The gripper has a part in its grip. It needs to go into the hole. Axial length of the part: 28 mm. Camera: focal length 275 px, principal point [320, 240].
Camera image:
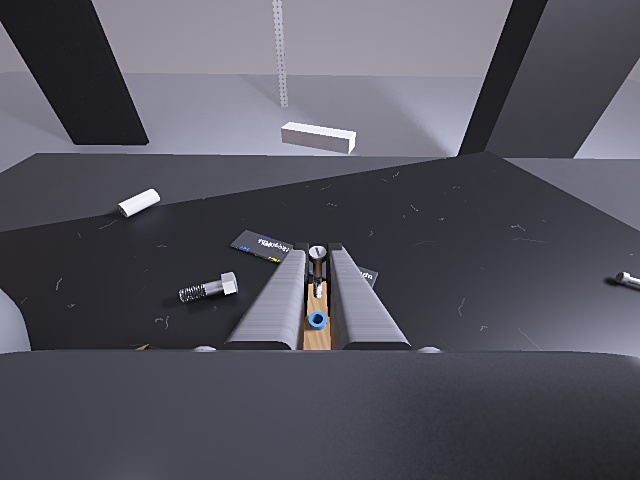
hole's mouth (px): [317, 318]
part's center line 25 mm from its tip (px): [317, 256]
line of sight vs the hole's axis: 32.2°
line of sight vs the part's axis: 36.9°
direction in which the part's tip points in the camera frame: [-0.01, 0.75, 0.67]
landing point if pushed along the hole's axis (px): [317, 311]
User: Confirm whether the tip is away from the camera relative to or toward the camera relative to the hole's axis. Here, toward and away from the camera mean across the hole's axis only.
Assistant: away
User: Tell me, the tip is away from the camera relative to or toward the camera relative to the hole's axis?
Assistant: away
